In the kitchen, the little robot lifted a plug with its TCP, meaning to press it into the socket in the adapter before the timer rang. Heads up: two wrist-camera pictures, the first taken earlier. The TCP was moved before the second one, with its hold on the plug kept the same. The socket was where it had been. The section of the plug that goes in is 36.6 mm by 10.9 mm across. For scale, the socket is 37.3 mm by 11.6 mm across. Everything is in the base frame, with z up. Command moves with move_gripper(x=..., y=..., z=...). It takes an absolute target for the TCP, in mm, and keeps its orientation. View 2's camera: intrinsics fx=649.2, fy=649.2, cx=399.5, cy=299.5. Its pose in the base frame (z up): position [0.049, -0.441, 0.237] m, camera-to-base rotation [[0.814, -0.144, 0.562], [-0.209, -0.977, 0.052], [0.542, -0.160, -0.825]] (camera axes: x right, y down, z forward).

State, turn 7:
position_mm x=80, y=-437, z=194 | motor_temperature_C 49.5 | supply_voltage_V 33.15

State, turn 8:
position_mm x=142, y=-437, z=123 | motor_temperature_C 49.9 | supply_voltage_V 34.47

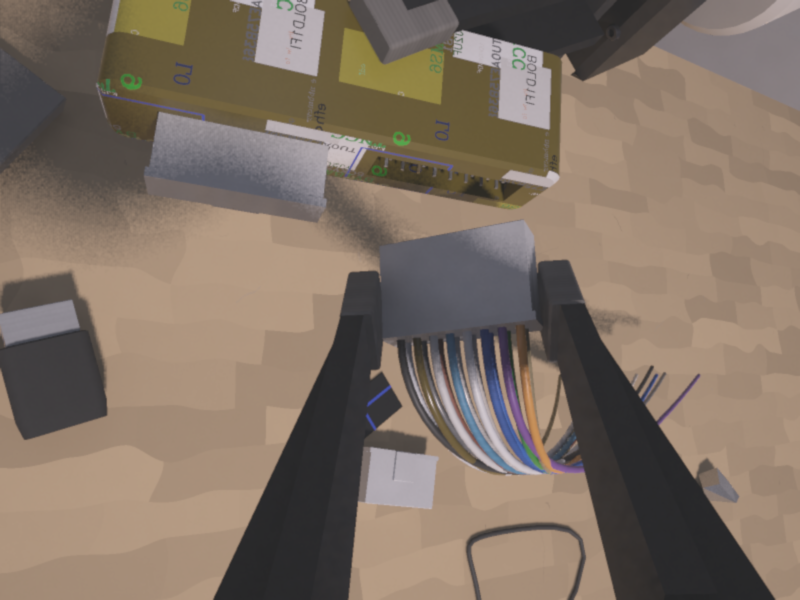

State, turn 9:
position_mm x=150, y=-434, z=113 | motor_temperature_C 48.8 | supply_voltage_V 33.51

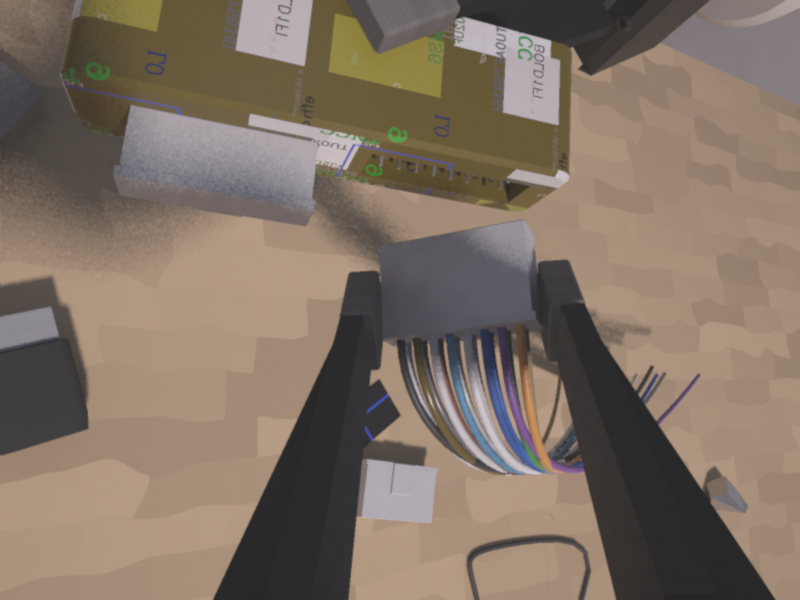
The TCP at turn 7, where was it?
x=80, y=-437, z=194
